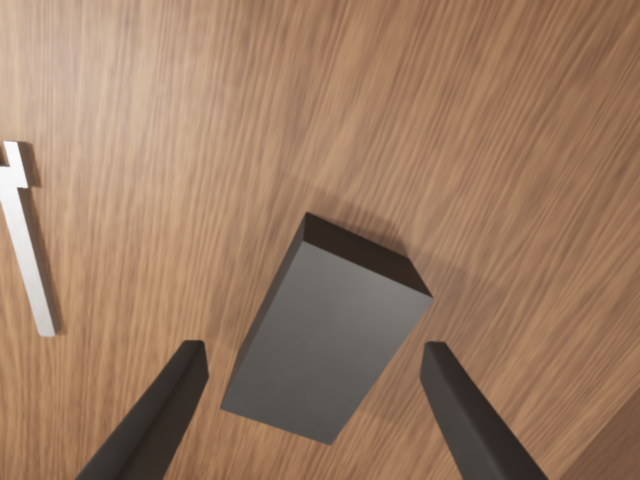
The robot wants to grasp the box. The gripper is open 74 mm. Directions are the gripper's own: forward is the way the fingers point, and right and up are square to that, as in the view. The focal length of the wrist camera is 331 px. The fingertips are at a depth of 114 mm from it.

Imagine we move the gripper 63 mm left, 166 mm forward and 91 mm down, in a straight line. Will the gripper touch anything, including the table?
Yes

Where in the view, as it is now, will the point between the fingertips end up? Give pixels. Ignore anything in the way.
[246, 310]
